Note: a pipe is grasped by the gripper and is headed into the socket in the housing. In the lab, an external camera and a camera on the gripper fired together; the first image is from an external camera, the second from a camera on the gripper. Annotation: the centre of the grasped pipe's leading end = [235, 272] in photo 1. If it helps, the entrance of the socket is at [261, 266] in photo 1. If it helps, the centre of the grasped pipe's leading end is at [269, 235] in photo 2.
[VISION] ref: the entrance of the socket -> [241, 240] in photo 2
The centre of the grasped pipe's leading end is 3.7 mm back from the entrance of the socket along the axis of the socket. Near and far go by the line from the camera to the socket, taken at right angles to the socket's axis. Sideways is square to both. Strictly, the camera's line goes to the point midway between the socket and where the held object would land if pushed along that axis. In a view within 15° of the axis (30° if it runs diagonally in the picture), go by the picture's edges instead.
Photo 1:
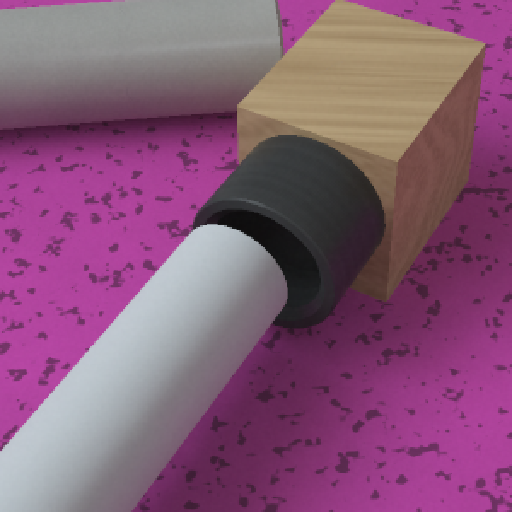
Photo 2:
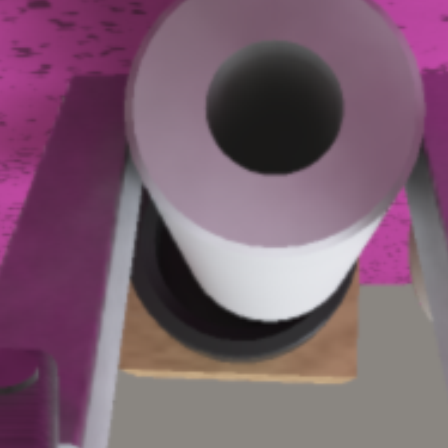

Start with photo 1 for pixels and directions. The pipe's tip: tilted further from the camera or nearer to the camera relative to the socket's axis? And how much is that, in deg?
further, 1 deg

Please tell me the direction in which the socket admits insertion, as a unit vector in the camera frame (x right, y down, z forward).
[0.50, -0.59, 0.64]

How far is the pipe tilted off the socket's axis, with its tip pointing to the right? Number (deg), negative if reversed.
0

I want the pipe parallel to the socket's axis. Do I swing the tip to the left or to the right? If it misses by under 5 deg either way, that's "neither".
neither

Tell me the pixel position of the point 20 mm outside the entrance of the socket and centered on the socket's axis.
[210, 330]

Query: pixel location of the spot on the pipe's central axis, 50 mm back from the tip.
[94, 447]

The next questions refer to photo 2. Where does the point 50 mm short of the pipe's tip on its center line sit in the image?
[271, 191]

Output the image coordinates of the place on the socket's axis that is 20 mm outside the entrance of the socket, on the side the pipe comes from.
[240, 224]

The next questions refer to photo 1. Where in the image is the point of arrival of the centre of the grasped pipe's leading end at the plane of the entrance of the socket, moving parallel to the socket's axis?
[244, 260]

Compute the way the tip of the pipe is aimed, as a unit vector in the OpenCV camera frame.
[0.49, -0.58, 0.65]

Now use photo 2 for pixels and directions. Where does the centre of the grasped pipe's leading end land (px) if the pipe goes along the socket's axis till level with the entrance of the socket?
[269, 238]

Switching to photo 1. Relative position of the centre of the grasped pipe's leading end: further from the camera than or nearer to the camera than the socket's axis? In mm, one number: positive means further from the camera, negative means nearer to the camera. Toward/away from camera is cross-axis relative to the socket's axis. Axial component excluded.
+2.2

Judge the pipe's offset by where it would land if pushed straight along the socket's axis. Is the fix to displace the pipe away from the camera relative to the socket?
No

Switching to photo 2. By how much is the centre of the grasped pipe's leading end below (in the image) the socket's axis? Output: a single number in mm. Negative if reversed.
-0.3
